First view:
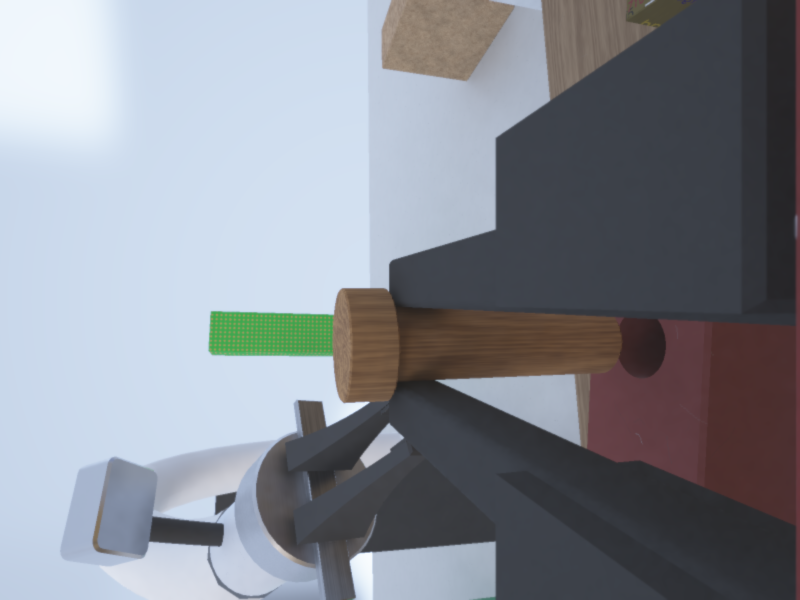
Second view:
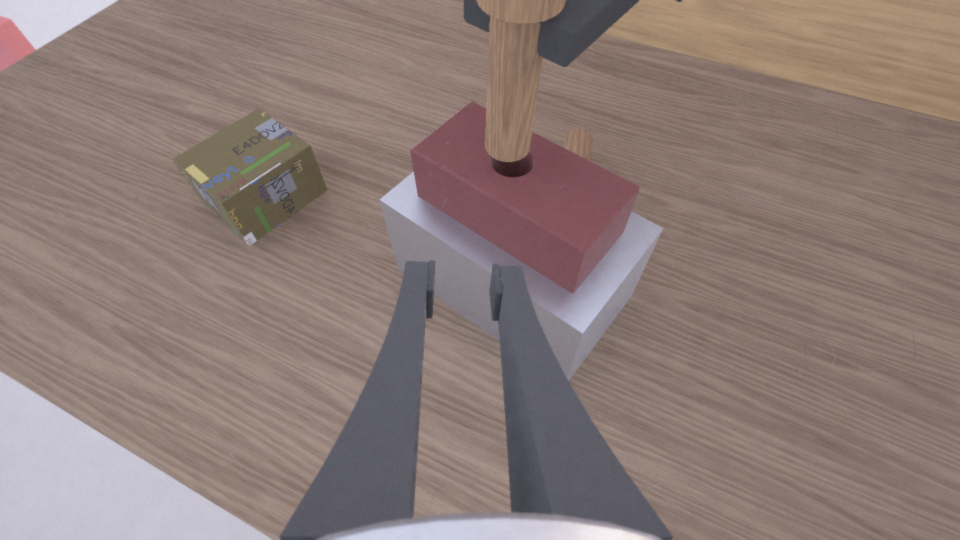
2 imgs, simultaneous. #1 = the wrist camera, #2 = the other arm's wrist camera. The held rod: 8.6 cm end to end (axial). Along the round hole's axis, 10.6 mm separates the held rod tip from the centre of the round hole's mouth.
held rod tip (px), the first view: (603, 339)
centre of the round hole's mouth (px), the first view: (639, 343)
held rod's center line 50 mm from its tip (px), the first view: (459, 342)
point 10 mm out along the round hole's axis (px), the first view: (612, 343)
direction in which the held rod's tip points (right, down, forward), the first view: [0.97, 0.00, 0.25]
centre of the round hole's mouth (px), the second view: (512, 161)
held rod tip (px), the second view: (507, 148)
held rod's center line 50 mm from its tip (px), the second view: (515, 55)
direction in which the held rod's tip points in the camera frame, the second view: [-0.02, 0.54, 0.84]
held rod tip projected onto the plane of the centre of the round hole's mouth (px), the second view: (506, 164)
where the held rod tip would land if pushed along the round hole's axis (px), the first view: (631, 339)

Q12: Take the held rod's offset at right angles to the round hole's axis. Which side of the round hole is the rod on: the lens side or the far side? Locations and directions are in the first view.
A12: the far side

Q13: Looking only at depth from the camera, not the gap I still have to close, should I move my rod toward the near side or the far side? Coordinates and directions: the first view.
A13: Toward the near side.

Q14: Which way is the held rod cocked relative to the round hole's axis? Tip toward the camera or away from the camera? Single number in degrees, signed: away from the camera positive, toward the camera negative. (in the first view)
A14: 0

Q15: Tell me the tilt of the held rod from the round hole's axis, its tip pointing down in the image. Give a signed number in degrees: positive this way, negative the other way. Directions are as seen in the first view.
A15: -2

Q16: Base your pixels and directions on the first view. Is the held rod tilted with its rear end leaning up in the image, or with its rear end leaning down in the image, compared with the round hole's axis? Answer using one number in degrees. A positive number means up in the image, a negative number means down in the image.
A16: -2

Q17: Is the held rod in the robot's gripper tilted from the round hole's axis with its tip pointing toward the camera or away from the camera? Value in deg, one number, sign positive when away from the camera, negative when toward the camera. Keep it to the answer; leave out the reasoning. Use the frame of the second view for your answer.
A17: 1
